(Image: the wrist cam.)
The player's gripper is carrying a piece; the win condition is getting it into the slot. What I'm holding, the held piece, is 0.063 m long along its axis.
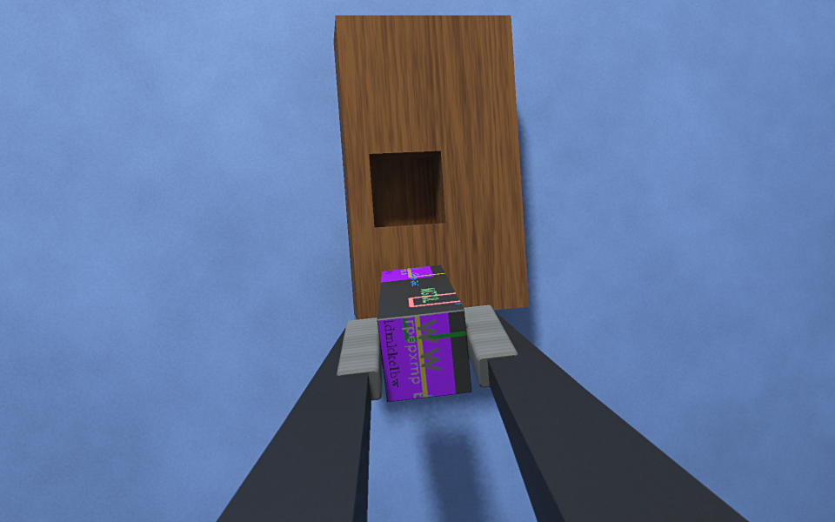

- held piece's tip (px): [414, 296]
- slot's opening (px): [407, 188]
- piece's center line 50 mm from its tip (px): [422, 339]
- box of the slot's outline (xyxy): [369, 150, 445, 227]
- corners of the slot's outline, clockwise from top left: [369, 153], [440, 150], [445, 222], [374, 227]
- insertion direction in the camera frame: [-0.18, -0.03, 0.98]
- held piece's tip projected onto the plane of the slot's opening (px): [408, 293]
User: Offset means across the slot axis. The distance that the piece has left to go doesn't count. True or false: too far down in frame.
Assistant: True
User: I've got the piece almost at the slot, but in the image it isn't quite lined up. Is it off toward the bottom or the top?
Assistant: bottom
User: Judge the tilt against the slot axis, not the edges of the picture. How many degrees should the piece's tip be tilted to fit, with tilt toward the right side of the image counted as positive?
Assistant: -8°
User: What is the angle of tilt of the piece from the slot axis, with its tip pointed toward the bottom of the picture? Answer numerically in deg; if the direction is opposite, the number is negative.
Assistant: -7
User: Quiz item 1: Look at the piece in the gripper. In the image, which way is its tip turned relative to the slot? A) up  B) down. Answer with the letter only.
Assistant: A
